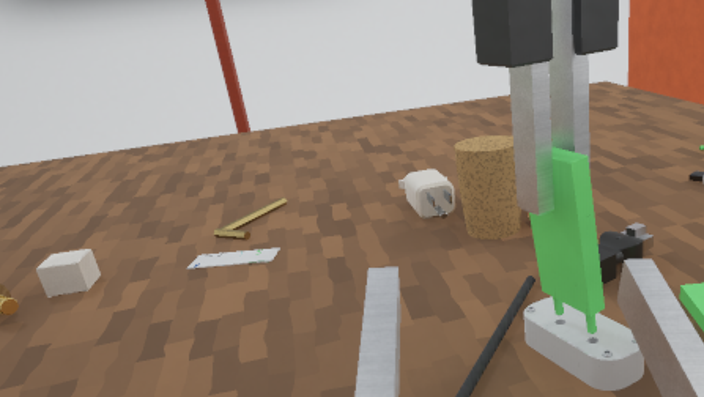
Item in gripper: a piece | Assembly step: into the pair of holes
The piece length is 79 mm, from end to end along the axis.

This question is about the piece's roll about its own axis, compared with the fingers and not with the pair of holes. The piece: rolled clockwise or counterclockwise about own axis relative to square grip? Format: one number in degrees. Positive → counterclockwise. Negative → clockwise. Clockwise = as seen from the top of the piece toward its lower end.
0.0

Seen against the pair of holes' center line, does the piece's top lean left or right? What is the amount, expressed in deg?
5.4 deg left

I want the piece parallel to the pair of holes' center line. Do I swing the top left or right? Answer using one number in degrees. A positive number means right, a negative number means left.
+5.4

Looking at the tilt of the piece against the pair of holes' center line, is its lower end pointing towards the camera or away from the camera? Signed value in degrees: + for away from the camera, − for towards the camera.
+5.1

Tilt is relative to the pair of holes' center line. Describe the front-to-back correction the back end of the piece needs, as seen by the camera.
Leaning away from the camera

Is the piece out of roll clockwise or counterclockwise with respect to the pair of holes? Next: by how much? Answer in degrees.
0.0 deg
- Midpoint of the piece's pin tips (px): (575, 322)
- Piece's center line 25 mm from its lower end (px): (568, 273)
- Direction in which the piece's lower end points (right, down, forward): [0.19, 0.85, 0.48]
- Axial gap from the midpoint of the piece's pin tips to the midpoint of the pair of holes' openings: 4 mm
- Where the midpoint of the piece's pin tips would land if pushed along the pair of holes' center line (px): (575, 330)
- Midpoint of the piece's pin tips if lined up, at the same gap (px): (576, 323)
